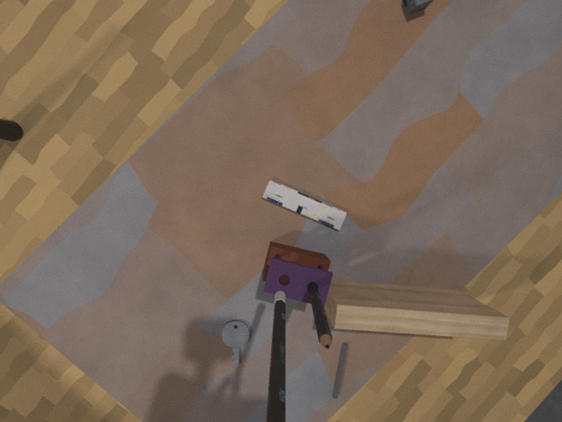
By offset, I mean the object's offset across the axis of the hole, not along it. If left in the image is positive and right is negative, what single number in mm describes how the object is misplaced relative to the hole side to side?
+2.6 mm
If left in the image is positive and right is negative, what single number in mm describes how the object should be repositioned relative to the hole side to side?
-2.6 mm
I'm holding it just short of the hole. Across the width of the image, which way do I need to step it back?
To the right.
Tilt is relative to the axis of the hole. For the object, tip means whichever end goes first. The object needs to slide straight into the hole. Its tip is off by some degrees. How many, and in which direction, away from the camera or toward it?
6 degrees, toward the camera.
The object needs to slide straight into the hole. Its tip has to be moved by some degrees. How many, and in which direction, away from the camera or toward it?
6 degrees, away from the camera.
